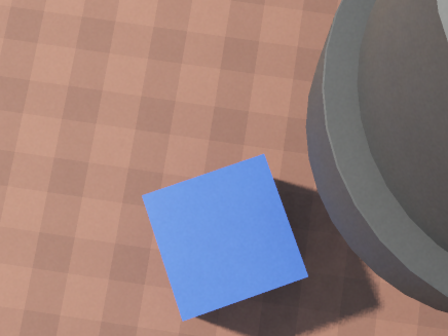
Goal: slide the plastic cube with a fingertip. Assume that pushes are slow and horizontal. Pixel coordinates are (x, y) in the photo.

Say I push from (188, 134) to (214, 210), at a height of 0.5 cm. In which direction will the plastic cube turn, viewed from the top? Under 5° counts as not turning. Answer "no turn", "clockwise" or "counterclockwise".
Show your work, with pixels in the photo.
In the photo, it goes mostly down.
The center of mass is at (225, 240).
The push's line passes through the center of mass.
Pushing down, through the center of mass, slides it with almost no turn.
Answer: no turn
